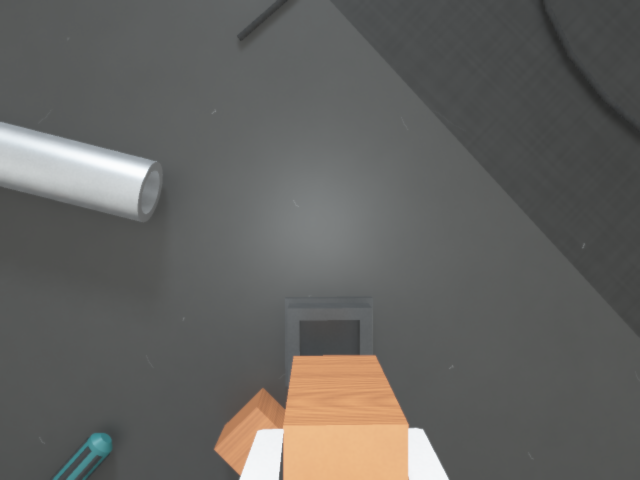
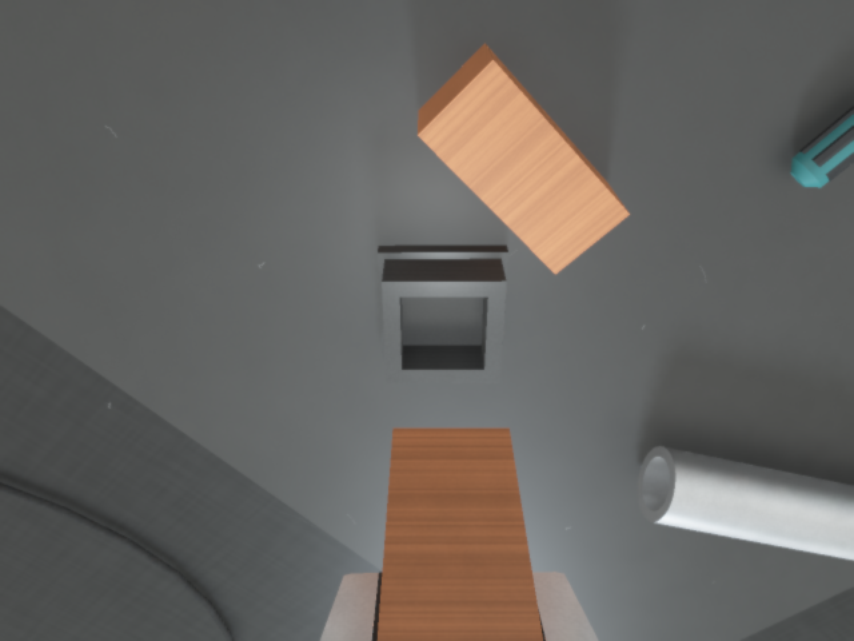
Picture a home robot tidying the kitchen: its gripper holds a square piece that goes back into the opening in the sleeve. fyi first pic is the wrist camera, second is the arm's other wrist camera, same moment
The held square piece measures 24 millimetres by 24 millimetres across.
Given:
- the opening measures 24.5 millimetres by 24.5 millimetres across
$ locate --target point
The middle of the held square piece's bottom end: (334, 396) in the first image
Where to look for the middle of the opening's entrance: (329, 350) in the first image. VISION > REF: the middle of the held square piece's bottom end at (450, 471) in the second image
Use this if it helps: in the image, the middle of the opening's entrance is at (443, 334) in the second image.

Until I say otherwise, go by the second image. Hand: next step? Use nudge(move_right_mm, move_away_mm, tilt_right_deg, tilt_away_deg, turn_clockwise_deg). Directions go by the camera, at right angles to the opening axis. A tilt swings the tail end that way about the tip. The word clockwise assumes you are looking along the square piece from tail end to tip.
nudge(-0.1, 0.0, 0, 0, 0)
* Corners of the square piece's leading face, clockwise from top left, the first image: (293, 356), (375, 355), (375, 435), (294, 436)
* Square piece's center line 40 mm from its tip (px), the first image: (342, 458)
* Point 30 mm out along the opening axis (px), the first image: (332, 371)
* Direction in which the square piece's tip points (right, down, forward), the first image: [-0.01, -0.03, 1.00]
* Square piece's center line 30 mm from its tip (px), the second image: (454, 590)
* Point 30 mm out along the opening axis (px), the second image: (446, 398)
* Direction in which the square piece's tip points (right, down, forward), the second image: [0.00, -0.51, 0.86]
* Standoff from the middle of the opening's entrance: 56 mm
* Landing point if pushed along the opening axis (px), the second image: (444, 334)
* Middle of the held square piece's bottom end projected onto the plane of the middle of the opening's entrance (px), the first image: (329, 350)
